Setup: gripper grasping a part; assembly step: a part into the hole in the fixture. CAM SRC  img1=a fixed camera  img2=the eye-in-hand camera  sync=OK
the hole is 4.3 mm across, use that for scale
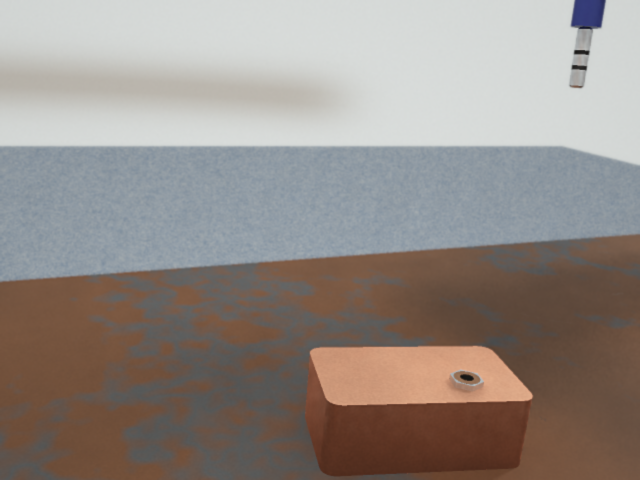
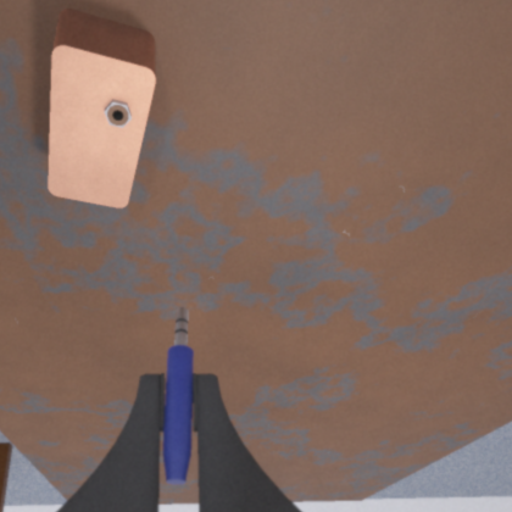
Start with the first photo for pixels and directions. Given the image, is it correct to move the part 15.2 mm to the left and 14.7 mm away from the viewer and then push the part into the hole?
No. Tilt the part's tail end 4 deg toward the viewer, pivoting on its tip. Then make that move, and push it straight in.

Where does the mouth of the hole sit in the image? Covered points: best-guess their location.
(466,377)

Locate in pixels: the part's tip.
(575,87)

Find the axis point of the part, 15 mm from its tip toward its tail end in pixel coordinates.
(586,22)

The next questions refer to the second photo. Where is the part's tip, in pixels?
(182,309)

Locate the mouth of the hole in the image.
(118,115)

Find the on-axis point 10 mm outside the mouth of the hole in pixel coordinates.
(117,132)

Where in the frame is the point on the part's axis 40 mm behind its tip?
(177,444)

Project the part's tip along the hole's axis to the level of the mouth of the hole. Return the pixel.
(174,111)

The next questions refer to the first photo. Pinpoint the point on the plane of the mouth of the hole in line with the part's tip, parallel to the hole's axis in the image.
(516,412)
